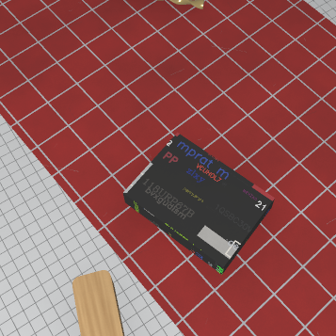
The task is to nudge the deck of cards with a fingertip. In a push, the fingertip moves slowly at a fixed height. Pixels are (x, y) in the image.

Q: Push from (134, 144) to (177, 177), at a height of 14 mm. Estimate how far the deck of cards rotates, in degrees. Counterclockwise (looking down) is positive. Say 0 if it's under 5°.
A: 0
